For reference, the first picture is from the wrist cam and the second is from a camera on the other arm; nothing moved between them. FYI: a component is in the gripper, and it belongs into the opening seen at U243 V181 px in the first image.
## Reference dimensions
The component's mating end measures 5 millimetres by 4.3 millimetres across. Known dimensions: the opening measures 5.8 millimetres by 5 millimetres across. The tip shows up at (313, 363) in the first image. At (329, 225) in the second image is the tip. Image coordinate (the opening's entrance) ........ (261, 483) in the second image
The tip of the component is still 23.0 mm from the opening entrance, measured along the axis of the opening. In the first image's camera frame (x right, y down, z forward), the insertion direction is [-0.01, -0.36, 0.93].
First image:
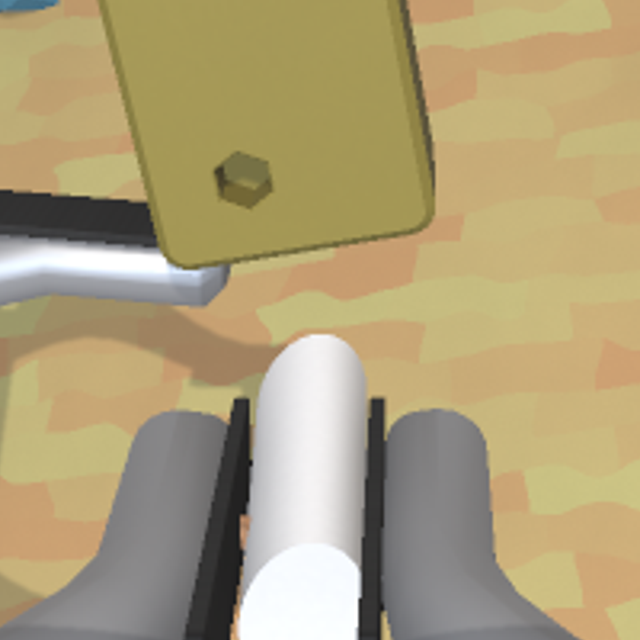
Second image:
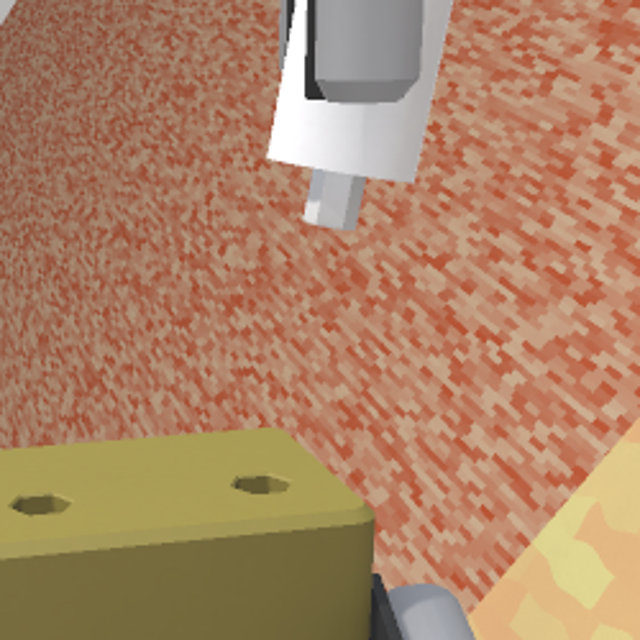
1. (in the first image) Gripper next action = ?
Swing the component's tail end 4° left and 9° closer to the camera, pivoting on its tip. Turn it 22° counterclockwise, as seen from its tail end. Shift the component 9.0 mm left and 5.4 mm closer to the camera. Then slide it straight in.
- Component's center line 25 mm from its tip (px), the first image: (304, 581)
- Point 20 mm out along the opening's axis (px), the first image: (220, 269)
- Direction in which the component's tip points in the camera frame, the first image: [-0.03, -0.52, 0.86]
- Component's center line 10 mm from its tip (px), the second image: (350, 118)
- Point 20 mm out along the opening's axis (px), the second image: (265, 274)
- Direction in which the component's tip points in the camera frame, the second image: [-0.15, 0.95, 0.27]
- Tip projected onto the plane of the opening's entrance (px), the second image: (321, 454)
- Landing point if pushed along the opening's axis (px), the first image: (326, 251)
